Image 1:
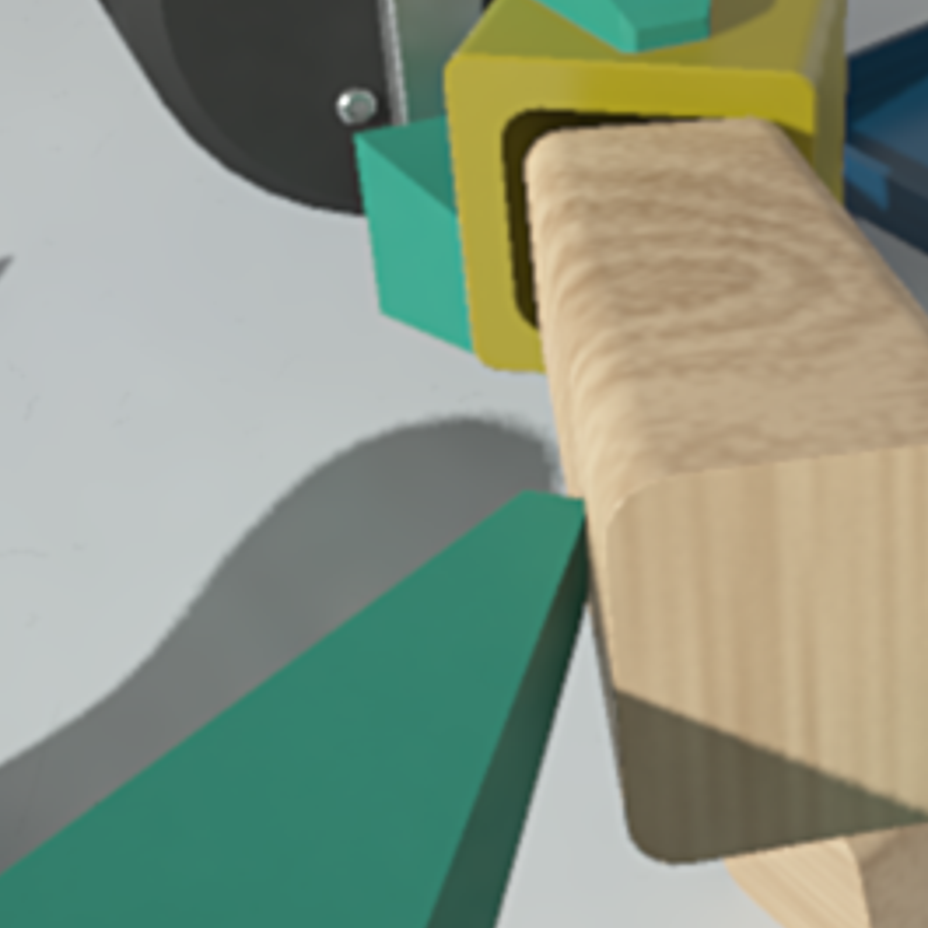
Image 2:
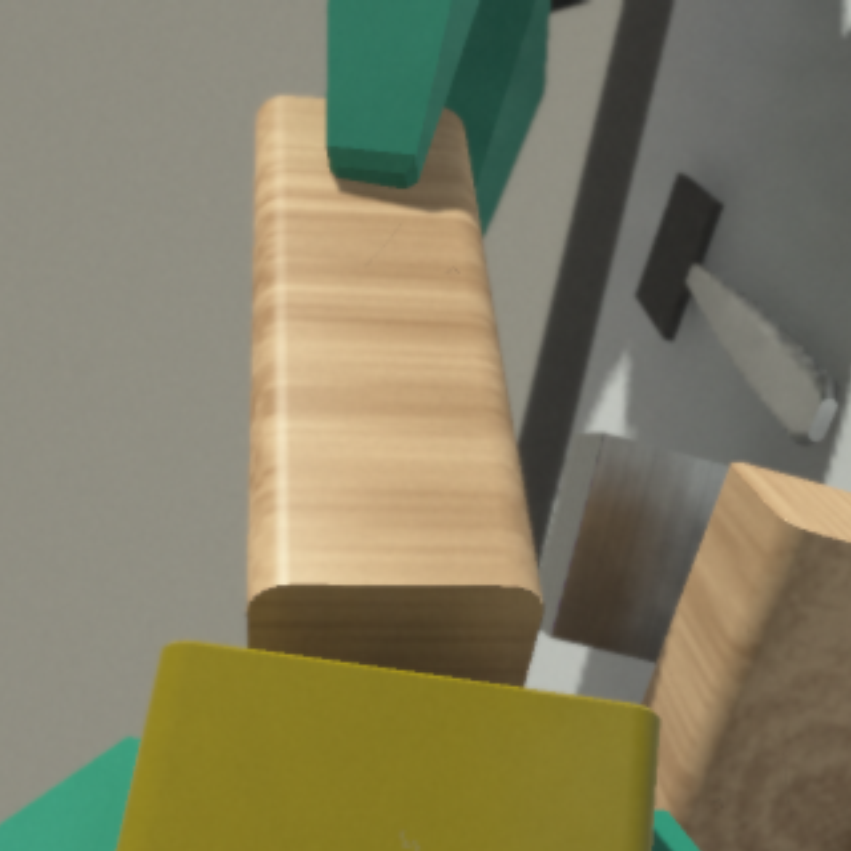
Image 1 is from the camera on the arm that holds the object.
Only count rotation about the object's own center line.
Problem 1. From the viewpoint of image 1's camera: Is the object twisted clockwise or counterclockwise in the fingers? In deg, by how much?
9 degrees counterclockwise
